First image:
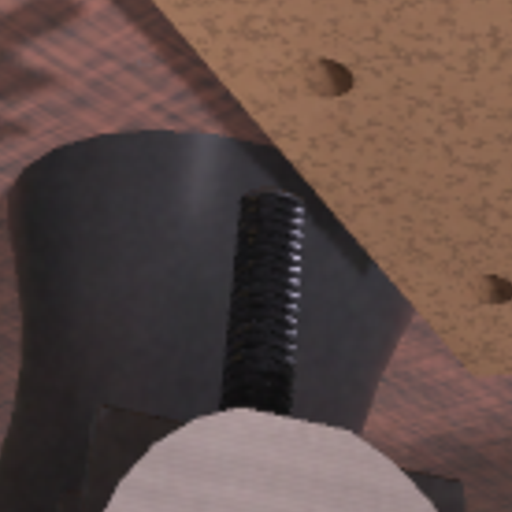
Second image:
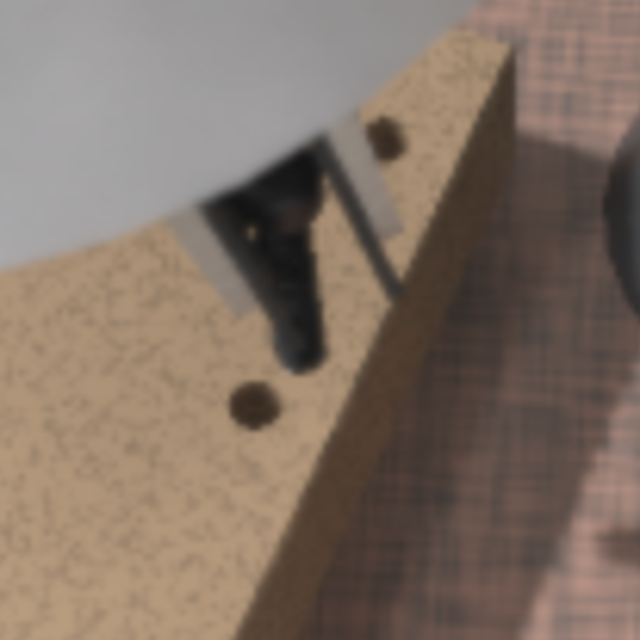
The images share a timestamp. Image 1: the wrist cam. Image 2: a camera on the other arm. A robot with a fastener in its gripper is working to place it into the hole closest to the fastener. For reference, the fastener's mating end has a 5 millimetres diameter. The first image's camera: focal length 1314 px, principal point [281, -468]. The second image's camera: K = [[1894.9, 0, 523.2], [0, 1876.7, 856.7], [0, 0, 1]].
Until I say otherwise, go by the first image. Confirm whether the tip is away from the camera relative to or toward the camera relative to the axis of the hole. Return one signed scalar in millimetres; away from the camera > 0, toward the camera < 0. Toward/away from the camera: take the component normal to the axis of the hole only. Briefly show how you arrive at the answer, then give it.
The first image: tip at [273, 202], hole at [320, 77]
The second image: tip at [301, 353], hole at [255, 405]
Let g be the gap along the axis, d the offset away from the first image's camera, and s the offset to the right in the first image
s ≈ -2.2 mm
In the first image it looks 8.9 mm out along the axis: 0.85 g + 0.53 d + 0.01 s = 8.9
In the second image it looks 5.2 mm across the axis (right is positive): 0.92 d - 0.4 s = 5.2
Solving: g = 7.6 mm, d = 4.7 mm
So: +4.7
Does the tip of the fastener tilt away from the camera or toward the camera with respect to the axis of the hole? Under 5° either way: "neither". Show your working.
Tip at [273, 202]
10 mm back along its center line: [260, 353]
If it were straight, that would be at [252, 349]
The difference has a component of 3.1 px away from the camera
At about 6.67 px/mm, that's 3.1 / 6.67 = 0.5 mm
Its tail end leans asin(0.5 / 10) = 3° that way, so its tip points toward the camera
So: neither
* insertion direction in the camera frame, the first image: [0.13, -0.57, 0.81]
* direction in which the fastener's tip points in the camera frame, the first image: [0.08, -0.62, 0.78]
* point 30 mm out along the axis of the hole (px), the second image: [211, 216]
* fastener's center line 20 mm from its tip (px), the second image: [279, 208]
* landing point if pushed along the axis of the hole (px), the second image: [309, 395]
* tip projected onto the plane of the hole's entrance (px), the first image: [286, 107]
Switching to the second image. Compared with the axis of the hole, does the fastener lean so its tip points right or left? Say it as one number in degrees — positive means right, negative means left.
-1
